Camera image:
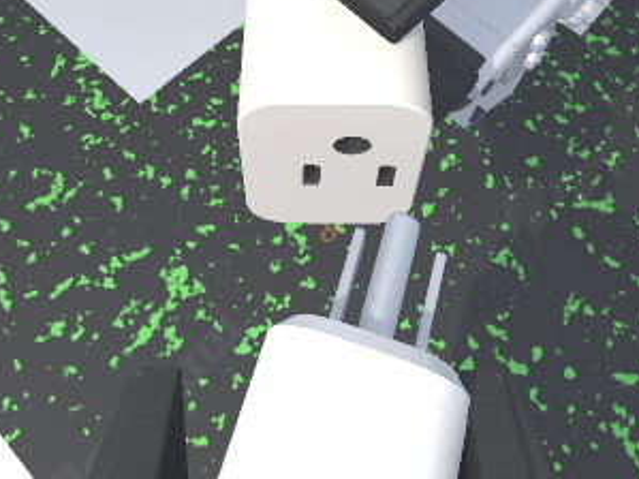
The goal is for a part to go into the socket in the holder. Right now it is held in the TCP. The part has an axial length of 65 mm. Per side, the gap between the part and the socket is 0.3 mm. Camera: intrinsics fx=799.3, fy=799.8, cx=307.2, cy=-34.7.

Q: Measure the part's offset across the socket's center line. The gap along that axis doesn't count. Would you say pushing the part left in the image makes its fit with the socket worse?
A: No
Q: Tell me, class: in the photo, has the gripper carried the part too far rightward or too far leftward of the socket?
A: It has carried it too far rightward.
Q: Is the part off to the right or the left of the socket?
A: It's off to the right.
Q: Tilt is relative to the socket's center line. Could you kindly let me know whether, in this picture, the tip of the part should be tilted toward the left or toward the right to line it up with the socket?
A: The tip should be tilted toward the left.
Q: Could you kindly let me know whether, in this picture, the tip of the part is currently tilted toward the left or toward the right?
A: The tip is tilted toward the right.
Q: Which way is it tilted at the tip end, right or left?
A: right
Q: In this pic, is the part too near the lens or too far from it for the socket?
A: Too near
